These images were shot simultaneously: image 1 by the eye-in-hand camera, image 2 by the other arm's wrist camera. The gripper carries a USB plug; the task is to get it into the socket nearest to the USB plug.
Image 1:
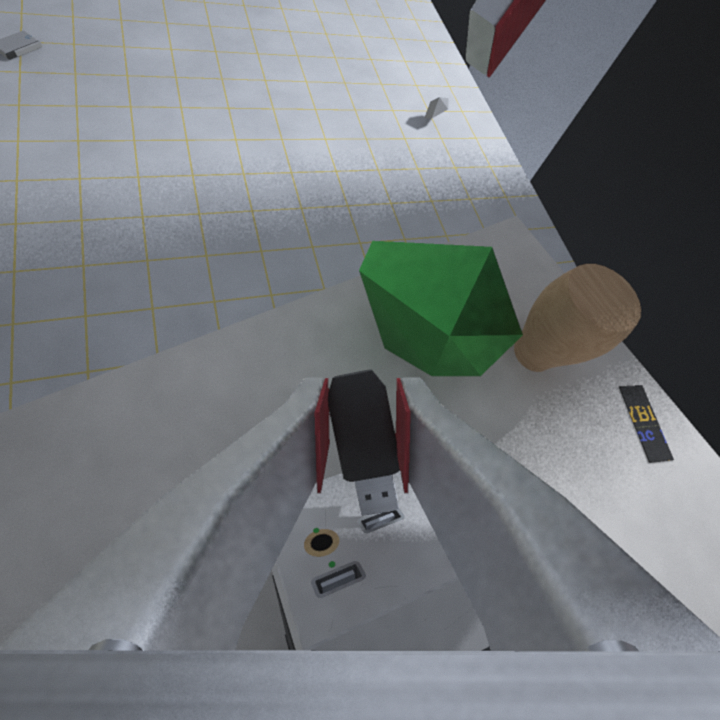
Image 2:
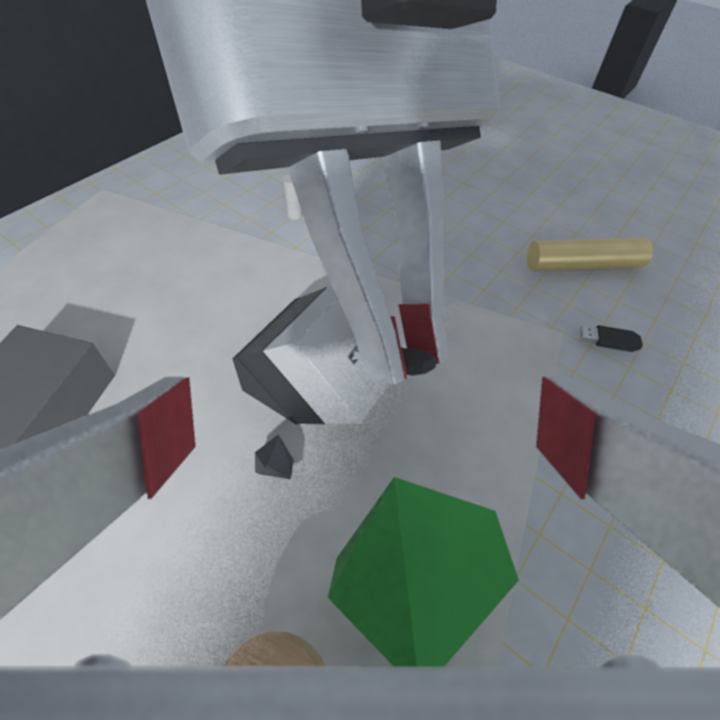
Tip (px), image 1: x=380, y=510
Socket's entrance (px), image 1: x=381, y=519
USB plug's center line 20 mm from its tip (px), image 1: x=367, y=449
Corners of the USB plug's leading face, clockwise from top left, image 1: x=362, y=510, x=398, y=504, x=399, y=510, x=361, y=516
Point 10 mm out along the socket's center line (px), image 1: x=378, y=494
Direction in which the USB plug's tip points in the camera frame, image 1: [0.20, 0.98, 0.08]
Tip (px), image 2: x=361, y=351
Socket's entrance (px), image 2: x=357, y=352
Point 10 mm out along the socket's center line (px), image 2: x=368, y=350
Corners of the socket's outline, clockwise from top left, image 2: x=361, y=341, x=366, y=348, x=353, y=363, x=348, y=356
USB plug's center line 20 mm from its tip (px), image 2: x=390, y=357
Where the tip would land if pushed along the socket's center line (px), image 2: x=357, y=352
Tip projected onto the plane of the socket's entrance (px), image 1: x=381, y=519
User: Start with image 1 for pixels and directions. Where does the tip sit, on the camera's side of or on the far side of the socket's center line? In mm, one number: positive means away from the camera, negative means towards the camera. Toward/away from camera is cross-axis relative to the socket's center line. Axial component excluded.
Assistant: 0.0
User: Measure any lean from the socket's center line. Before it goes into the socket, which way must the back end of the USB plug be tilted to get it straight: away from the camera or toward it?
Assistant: The back end must be tilted 18° toward the camera.
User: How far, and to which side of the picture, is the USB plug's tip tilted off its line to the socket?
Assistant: 6° to the right
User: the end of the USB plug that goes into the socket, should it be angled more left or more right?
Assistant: left
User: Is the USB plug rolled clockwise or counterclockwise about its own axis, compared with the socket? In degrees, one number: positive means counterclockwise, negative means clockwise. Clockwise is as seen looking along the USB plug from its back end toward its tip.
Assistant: -24
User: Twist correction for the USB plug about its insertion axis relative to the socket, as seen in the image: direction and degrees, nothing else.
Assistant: counterclockwise 24°
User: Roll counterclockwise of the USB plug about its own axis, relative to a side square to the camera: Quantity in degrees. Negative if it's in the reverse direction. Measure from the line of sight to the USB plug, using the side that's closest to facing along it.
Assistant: -6
